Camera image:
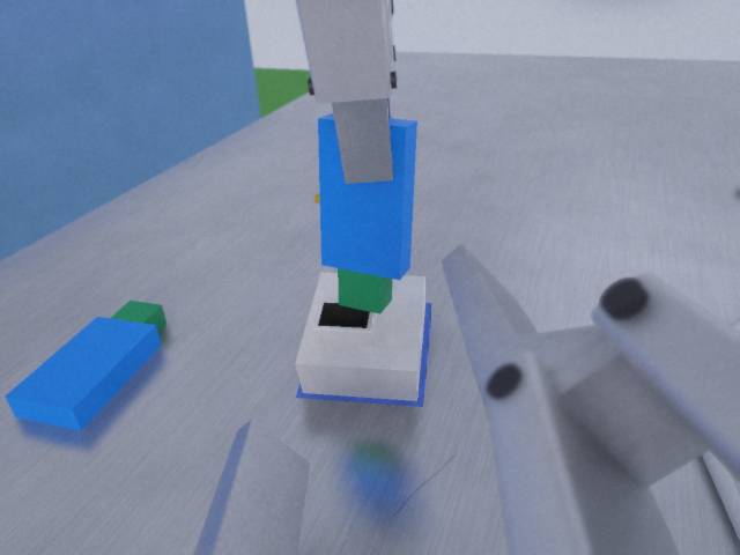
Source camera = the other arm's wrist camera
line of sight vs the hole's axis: 43.1°
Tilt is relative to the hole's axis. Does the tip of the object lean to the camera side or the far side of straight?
It leans to the camera side, by 17.2°.
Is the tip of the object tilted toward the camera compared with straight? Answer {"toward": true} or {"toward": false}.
{"toward": true}
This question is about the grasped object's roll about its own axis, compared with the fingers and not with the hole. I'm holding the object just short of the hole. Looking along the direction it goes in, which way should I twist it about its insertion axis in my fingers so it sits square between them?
Counterclockwise
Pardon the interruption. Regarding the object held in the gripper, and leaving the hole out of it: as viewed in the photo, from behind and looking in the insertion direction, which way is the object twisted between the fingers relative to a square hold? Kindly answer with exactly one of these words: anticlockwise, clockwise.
clockwise
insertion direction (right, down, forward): [0.07, 0.73, 0.68]
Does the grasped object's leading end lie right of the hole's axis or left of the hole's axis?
right
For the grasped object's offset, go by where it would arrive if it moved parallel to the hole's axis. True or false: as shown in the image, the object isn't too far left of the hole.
True
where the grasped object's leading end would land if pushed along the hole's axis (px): (366, 310)
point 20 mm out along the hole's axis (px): (339, 280)
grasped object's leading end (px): (365, 303)
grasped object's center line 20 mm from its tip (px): (365, 259)
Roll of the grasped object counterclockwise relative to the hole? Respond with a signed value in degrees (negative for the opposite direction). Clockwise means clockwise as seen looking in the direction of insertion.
-14.5
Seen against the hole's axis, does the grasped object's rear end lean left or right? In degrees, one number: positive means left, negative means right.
-6.7
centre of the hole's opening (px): (344, 315)
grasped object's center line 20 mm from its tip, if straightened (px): (361, 268)
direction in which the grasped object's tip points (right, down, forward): [-0.01, 0.90, 0.43]
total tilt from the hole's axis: 18.4°
